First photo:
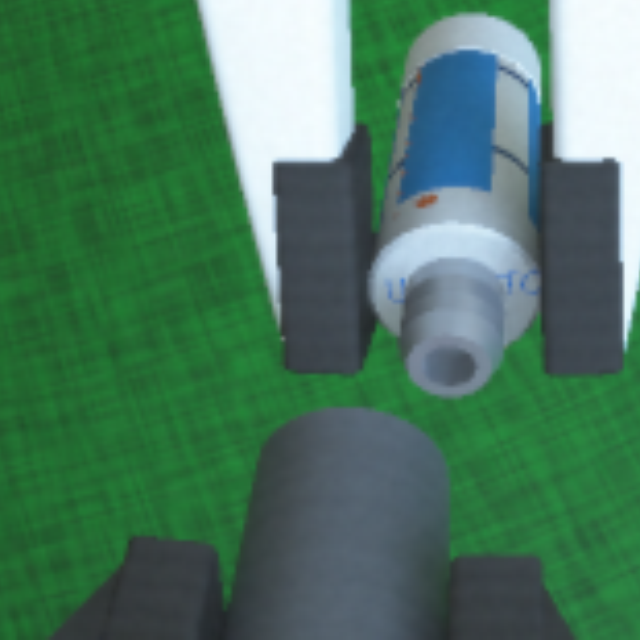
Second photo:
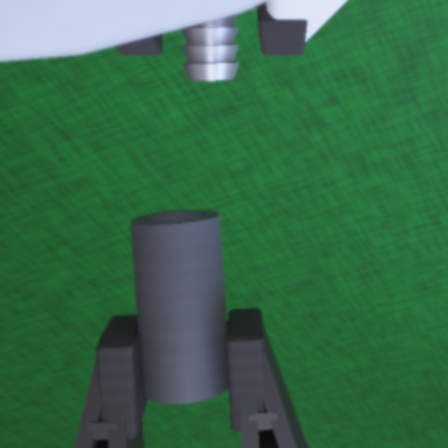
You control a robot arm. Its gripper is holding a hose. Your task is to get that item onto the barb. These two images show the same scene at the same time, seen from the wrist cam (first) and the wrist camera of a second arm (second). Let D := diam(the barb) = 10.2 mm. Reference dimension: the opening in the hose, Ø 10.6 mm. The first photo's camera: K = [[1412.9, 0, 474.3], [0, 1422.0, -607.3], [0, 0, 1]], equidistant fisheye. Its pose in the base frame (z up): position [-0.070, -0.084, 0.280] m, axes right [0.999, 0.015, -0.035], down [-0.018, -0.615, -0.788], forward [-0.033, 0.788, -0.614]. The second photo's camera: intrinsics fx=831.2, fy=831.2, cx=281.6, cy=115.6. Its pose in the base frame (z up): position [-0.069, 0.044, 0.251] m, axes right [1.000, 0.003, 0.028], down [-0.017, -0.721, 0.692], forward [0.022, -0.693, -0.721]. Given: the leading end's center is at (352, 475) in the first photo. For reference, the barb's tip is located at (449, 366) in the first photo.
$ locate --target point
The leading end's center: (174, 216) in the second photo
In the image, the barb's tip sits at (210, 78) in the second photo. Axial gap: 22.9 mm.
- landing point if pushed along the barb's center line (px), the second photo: (171, 81)
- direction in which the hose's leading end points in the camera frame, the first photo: [-0.02, 0.08, 1.00]
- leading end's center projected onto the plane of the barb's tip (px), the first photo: (379, 315)
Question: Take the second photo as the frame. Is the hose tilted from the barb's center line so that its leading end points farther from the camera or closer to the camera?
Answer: farther
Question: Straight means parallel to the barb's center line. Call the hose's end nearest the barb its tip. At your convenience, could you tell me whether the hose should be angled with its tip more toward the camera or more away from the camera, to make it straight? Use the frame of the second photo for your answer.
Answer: Toward
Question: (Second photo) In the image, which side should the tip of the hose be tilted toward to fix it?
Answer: Right
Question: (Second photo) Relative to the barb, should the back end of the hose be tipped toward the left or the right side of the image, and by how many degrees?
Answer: Toward the left side, 3 degrees
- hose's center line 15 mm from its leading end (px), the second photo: (181, 303)
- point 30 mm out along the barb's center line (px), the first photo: (429, 589)
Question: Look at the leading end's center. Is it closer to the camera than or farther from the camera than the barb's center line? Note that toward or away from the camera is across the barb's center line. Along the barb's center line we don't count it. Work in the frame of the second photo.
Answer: closer
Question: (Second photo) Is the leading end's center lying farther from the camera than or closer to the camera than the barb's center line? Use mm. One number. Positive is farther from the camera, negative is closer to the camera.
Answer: -5.6
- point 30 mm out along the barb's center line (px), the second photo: (214, 247)
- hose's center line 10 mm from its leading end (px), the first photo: (344, 554)
